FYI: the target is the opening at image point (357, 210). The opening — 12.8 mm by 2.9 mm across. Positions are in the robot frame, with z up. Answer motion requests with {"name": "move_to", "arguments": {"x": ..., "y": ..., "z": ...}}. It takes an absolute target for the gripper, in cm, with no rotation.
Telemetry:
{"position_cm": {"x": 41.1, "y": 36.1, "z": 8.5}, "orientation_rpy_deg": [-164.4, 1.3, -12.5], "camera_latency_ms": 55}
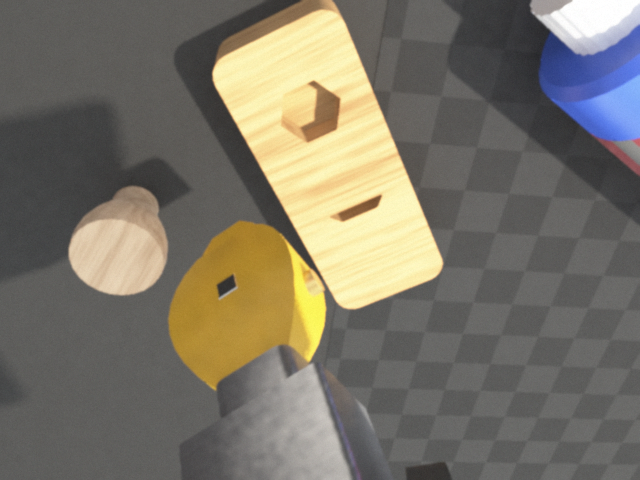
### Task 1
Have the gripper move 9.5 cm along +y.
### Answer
{"name": "move_to", "arguments": {"x": 41.1, "y": 45.6, "z": 8.5}}
